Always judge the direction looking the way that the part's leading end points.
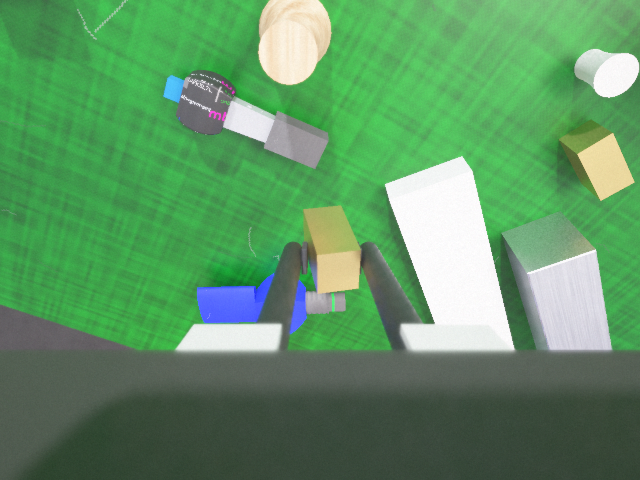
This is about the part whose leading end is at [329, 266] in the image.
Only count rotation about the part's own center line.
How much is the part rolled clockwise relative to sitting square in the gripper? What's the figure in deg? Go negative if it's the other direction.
-11
